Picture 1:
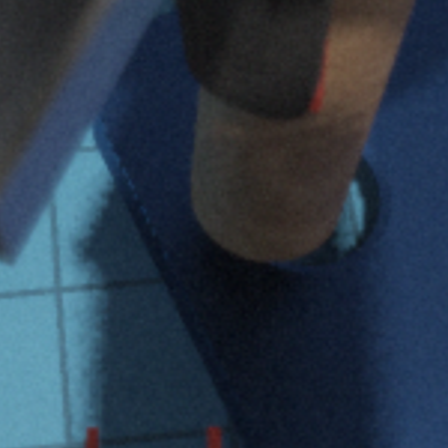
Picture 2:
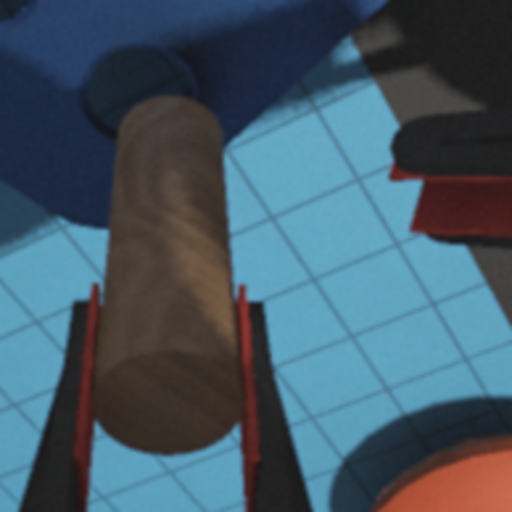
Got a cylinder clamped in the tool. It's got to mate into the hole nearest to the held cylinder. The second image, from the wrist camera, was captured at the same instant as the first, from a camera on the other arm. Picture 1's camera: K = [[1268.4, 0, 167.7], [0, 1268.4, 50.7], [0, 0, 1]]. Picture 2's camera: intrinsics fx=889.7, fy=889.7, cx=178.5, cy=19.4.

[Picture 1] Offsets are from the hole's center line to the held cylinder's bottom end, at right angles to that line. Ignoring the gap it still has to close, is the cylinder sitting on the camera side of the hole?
Yes
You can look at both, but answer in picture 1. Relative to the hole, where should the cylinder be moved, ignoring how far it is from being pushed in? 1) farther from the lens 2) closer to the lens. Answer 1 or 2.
1
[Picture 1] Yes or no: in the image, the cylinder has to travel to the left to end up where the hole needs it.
No
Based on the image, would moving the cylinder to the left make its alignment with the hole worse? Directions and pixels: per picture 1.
Yes
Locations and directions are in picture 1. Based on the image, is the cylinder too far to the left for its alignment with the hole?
Yes
